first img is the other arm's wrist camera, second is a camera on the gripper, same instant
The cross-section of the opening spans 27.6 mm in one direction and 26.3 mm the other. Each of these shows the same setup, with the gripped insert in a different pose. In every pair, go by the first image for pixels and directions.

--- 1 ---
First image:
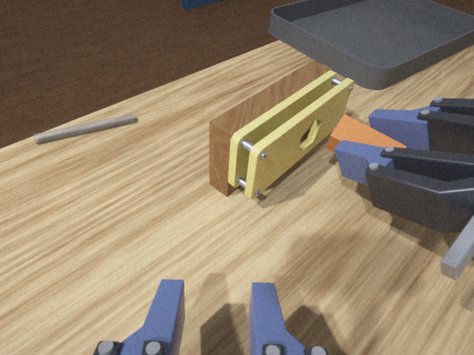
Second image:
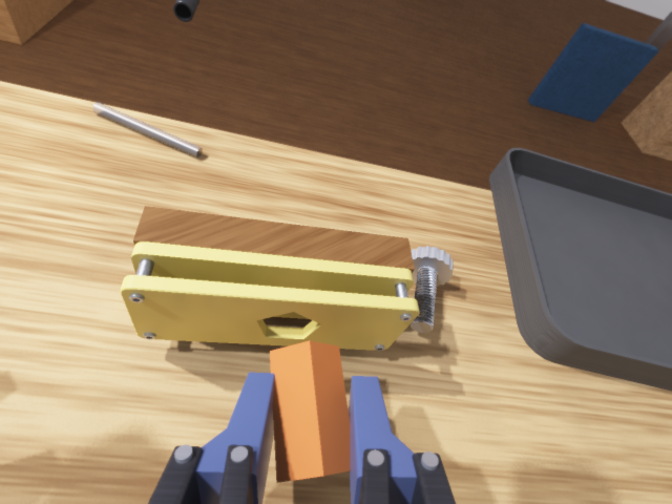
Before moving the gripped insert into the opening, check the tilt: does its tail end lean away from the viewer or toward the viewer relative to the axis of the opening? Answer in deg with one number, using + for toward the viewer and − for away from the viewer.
-9
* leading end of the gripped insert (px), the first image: (336, 129)
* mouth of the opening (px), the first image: (310, 134)
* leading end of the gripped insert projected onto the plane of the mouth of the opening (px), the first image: (317, 119)
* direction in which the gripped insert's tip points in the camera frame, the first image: [-0.80, -0.52, 0.28]

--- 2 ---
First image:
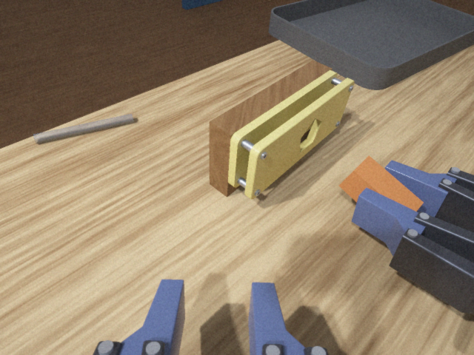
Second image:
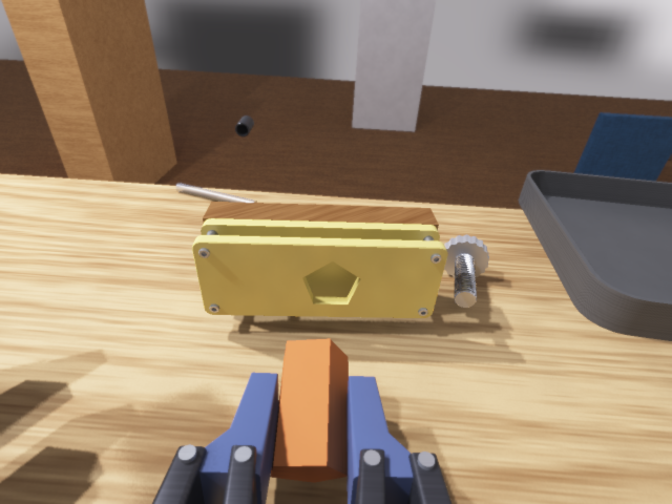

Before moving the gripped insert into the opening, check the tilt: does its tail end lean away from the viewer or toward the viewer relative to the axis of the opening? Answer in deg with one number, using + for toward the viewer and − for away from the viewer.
-8
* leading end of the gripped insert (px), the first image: (353, 170)
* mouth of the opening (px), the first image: (310, 134)
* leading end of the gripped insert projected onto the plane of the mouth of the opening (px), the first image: (303, 142)
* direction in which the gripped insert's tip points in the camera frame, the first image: [-0.68, -0.69, 0.24]

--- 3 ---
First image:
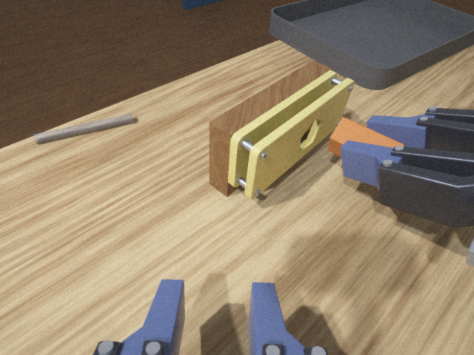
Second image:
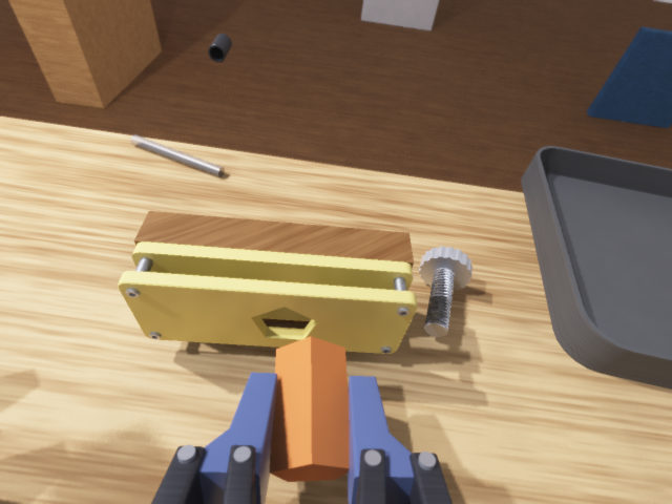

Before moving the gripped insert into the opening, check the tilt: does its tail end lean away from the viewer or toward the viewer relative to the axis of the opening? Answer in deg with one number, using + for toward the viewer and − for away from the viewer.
-3
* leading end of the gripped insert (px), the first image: (337, 132)
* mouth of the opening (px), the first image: (310, 134)
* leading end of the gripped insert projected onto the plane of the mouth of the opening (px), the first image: (320, 123)
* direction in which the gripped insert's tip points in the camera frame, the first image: [-0.78, -0.49, 0.39]

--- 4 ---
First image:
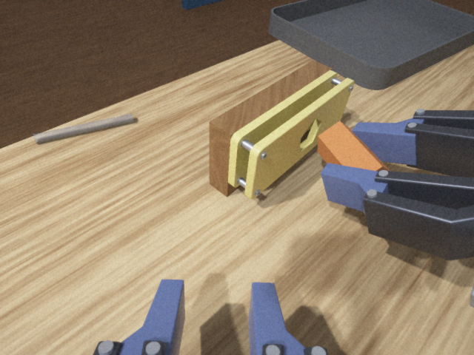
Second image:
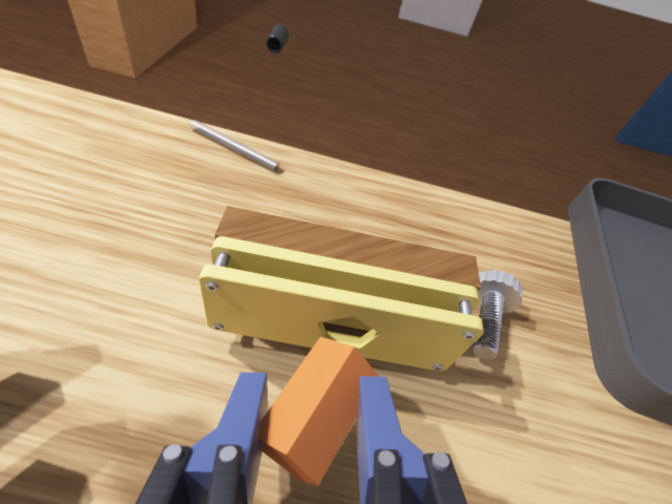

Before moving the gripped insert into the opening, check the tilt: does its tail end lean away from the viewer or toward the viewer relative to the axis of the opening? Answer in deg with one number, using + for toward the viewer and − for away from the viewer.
18
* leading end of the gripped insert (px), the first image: (332, 137)
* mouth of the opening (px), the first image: (310, 134)
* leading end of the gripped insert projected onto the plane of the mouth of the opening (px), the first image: (312, 126)
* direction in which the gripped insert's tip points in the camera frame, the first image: [-0.39, -0.72, 0.58]

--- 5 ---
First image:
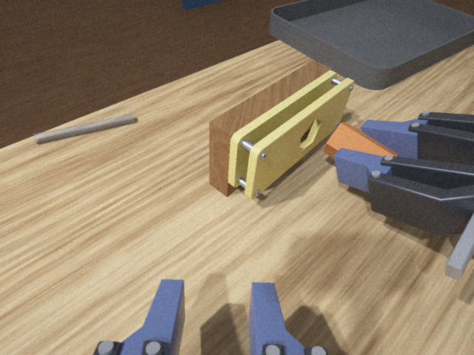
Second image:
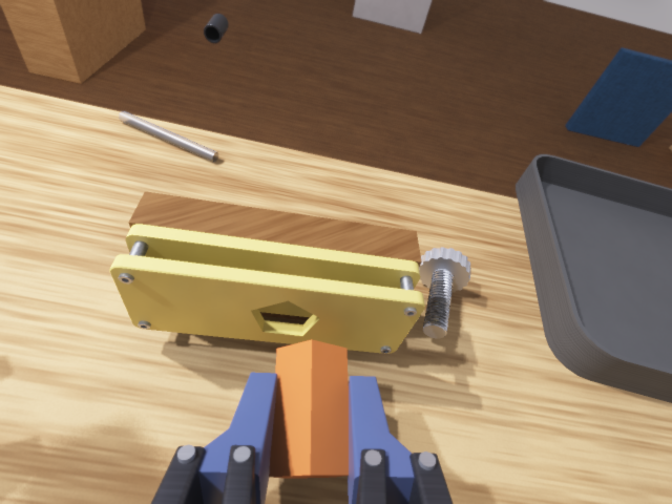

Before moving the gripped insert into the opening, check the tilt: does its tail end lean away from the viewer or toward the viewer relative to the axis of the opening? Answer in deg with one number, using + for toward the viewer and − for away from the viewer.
-8
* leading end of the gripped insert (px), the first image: (333, 135)
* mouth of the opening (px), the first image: (310, 134)
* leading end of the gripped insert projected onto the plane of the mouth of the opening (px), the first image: (319, 127)
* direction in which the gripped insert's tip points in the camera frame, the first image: [-0.77, -0.57, 0.29]
